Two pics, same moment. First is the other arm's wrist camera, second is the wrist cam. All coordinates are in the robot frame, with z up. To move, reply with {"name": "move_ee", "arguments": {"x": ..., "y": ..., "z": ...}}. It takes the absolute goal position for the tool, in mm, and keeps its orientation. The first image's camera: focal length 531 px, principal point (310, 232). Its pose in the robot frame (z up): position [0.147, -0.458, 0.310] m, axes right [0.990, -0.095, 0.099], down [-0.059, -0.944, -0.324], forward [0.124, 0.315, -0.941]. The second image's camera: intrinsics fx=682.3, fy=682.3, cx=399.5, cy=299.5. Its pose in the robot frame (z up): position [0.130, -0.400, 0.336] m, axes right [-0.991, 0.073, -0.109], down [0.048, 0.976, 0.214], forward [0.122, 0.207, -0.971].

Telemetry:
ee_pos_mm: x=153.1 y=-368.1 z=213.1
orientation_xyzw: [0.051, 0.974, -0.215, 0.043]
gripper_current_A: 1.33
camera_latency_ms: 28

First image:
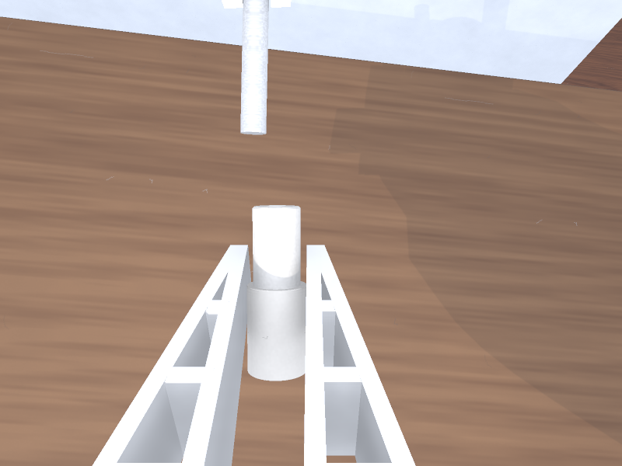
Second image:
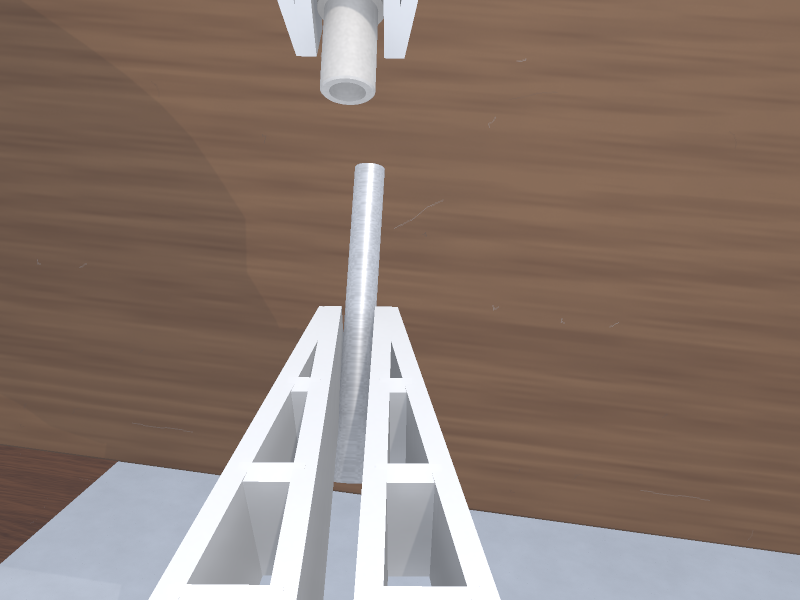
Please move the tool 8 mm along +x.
{"name": "move_ee", "arguments": {"x": 161.1, "y": -368.1, "z": 213.1}}
